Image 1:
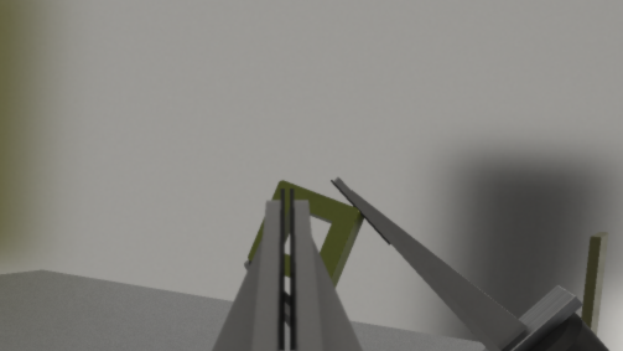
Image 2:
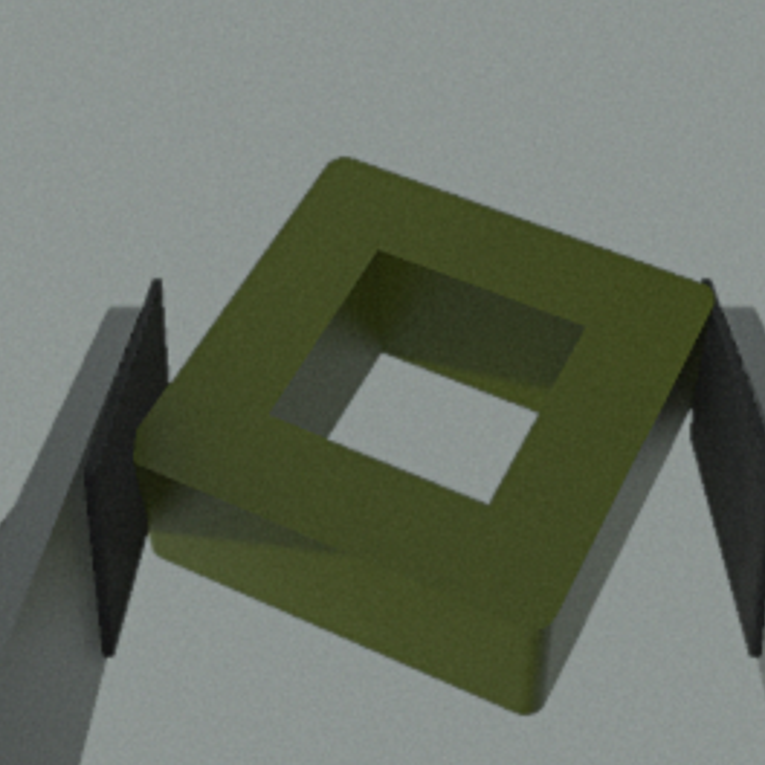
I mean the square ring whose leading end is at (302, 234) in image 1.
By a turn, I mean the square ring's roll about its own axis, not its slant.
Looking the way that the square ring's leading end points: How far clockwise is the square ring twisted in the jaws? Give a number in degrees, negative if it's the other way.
26
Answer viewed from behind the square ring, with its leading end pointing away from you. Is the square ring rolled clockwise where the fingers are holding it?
Yes
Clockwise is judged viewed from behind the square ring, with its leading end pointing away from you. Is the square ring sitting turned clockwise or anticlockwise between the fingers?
Clockwise
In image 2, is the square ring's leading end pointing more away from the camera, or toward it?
Away
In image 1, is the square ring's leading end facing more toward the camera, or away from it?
Toward
